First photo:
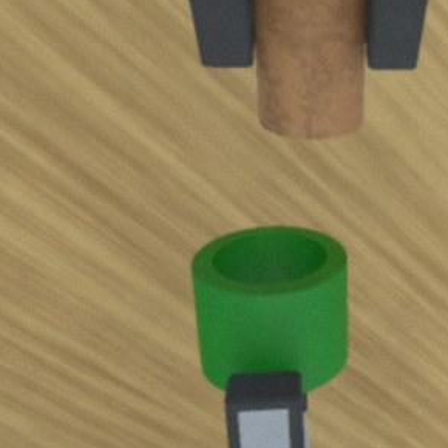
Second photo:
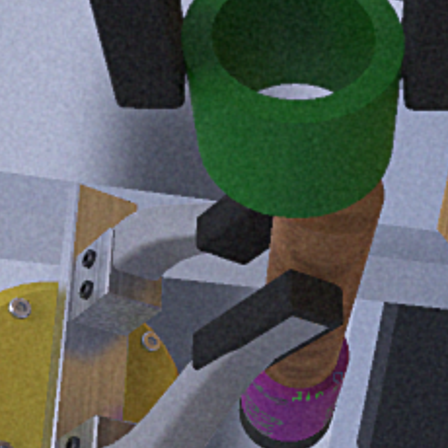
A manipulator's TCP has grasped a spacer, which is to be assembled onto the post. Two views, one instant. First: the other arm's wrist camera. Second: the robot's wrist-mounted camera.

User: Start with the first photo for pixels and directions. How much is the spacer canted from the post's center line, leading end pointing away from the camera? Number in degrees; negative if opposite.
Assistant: 6
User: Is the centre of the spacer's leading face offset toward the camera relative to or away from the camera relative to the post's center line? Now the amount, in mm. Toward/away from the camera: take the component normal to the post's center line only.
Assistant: toward, 7.4 mm
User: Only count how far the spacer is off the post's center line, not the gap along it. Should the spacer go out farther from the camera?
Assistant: Yes
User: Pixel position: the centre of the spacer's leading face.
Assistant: [270, 257]
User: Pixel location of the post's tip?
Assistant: [311, 118]
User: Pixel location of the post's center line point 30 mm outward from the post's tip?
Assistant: [312, 267]
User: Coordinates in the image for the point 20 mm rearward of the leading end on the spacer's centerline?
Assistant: [275, 354]
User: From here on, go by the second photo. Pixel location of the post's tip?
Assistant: [331, 189]
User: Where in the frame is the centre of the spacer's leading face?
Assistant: [297, 139]
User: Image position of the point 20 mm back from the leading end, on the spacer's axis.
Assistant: [294, 35]
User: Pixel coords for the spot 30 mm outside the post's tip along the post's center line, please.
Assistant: [356, 66]
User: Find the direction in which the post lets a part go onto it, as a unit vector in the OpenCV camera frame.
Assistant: [-0.22, 0.46, 0.86]
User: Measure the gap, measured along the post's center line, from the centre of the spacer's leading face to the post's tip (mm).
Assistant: 22.6 mm
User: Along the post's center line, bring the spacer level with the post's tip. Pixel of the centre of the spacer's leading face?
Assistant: [284, 225]
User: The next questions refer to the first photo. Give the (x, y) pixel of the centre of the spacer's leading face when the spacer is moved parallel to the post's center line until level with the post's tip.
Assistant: [265, 136]
